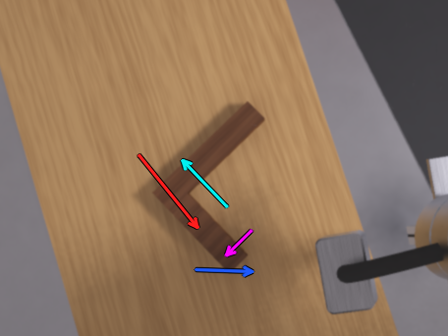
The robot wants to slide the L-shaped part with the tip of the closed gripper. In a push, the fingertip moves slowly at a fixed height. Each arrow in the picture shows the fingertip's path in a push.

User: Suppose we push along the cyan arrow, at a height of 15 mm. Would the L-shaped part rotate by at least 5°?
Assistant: No.
